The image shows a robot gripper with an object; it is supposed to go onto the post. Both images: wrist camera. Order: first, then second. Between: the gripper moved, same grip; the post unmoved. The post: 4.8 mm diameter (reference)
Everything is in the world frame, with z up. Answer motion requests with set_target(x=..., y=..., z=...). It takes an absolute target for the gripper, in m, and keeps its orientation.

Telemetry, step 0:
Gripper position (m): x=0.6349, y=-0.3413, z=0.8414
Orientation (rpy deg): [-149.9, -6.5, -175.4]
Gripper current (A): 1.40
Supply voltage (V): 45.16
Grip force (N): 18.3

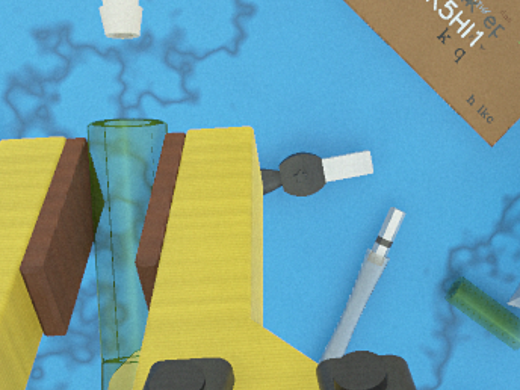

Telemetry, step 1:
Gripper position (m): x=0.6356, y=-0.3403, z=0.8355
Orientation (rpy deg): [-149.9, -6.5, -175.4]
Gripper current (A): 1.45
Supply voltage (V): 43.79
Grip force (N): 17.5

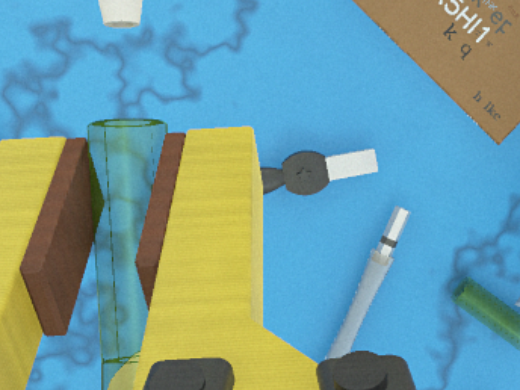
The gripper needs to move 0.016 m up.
set_target(x=0.6356, y=-0.3403, z=0.8515)
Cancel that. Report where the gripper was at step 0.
x=0.6349, y=-0.3413, z=0.8414
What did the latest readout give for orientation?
[-149.9, -6.5, -175.4]
